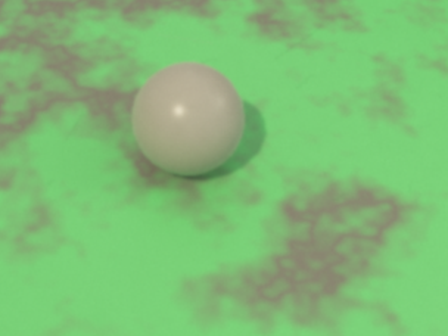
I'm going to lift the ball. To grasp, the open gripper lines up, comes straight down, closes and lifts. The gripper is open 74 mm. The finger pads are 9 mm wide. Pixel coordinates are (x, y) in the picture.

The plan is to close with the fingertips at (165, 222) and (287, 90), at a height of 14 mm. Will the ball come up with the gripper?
No
